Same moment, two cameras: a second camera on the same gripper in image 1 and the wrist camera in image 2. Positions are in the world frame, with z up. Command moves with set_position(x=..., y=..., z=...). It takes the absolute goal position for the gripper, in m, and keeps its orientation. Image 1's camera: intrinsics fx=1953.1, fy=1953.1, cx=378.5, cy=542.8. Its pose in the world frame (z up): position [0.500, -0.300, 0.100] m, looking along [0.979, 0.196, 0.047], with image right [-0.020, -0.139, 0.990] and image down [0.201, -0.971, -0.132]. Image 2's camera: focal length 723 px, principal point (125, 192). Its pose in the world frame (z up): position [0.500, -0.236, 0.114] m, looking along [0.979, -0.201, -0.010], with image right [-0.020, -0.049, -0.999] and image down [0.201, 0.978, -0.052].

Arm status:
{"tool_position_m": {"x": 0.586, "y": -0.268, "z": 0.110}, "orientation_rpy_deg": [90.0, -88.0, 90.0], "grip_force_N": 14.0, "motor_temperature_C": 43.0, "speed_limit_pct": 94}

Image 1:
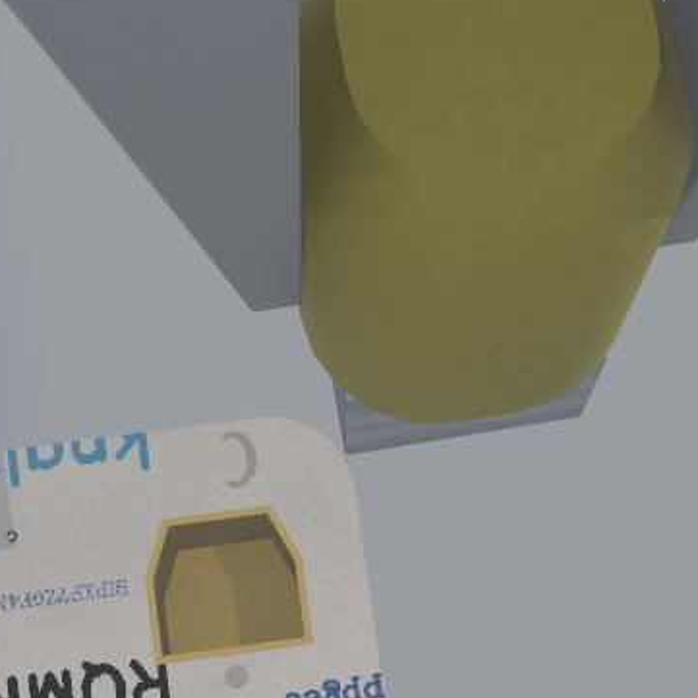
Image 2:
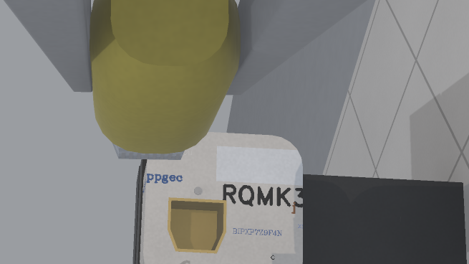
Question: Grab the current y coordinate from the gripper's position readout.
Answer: -0.268 m
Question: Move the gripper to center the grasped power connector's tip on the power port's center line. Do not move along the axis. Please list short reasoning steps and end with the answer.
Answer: Now at {"x": 0.586, "y": -0.268, "z": 0.110}
Move by {"x": 0.000, "y": 0.003, "z": -0.016}
x: 0.586 + 0.000 = 0.586
y: -0.268 + 0.003 = -0.265
z: 0.110 - 0.016 = 0.094
Answer: set_position(x=0.586, y=-0.265, z=0.094)
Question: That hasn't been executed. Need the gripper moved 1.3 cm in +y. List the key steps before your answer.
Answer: Now at {"x": 0.586, "y": -0.268, "z": 0.110}
Move by {"x": 0.000, "y": 0.013, "z": 0.000}
x: 0.586 + 0.000 = 0.586
y: -0.268 + 0.013 = -0.255
z: 0.110 + 0.000 = 0.110
Answer: set_position(x=0.586, y=-0.255, z=0.110)
